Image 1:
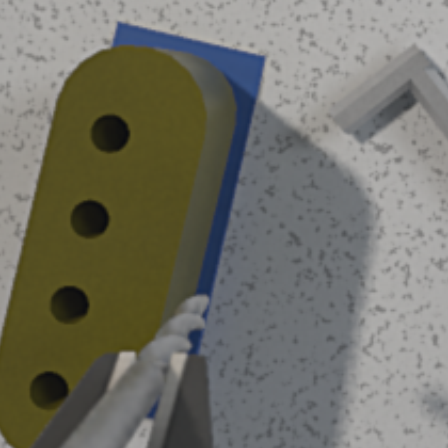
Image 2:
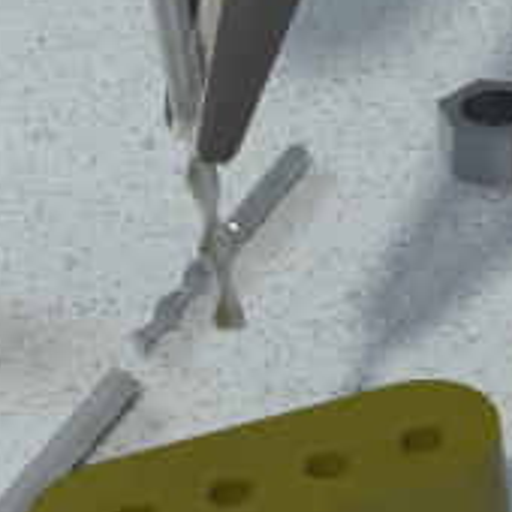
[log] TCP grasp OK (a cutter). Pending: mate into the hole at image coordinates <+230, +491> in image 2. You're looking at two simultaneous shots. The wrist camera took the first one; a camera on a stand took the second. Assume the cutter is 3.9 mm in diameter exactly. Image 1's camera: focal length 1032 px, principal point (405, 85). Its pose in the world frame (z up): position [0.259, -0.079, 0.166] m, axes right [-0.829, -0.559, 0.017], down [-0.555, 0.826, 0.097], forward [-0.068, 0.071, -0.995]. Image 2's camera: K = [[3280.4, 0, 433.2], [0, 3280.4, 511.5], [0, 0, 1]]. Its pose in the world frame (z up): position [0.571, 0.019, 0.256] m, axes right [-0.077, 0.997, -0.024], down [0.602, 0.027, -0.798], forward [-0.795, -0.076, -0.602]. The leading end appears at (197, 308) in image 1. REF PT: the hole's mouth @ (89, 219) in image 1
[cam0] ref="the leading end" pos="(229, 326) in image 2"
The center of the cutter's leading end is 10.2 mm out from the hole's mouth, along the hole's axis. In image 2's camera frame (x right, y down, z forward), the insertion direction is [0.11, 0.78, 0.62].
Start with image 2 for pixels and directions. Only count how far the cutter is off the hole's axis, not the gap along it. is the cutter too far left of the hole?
no
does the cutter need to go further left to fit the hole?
yes
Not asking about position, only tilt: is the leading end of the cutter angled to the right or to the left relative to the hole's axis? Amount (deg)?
0°
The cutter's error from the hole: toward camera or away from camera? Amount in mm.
Away from camera, 17.9 mm.
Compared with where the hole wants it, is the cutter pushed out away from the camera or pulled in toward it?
Pushed out
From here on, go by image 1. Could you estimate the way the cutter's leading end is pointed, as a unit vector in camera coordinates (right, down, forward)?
[-0.04, -0.01, 1.00]
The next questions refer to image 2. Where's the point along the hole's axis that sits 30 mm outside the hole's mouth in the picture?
(188, 275)
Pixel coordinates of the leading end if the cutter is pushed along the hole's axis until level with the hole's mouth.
(242, 396)
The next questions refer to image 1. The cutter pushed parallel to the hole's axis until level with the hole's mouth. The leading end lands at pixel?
(210, 291)
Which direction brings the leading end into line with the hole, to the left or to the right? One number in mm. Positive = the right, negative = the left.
-15.5
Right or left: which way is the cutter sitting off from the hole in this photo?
right
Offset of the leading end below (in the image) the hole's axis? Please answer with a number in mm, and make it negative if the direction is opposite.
9.5
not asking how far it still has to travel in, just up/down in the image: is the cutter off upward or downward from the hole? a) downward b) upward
a
